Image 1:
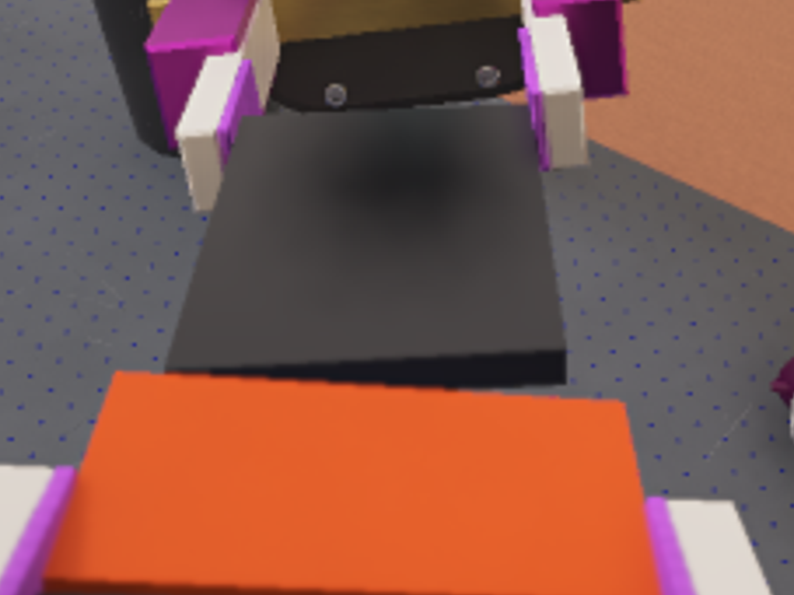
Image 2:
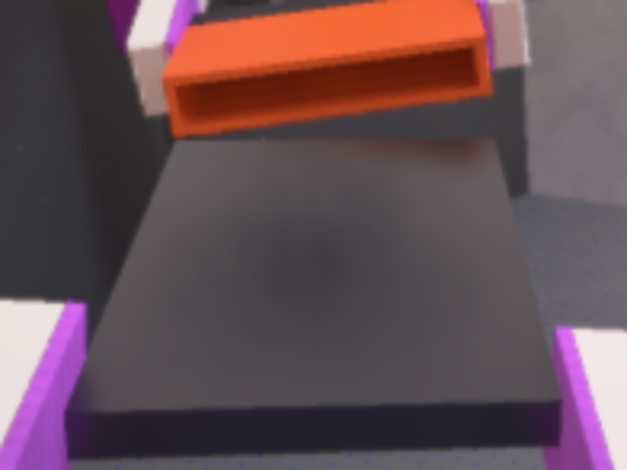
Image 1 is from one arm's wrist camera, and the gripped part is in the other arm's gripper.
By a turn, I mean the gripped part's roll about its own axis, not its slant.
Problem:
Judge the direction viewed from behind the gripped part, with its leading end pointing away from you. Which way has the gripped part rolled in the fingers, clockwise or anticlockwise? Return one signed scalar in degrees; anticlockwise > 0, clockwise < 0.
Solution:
4.5
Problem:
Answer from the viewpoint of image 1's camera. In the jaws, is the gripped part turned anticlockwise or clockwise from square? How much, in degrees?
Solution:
4.5° clockwise
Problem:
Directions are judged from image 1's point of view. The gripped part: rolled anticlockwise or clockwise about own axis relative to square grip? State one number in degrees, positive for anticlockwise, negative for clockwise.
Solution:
-4.5
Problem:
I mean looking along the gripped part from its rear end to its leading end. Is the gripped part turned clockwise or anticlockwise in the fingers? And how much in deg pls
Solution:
4.5° anticlockwise
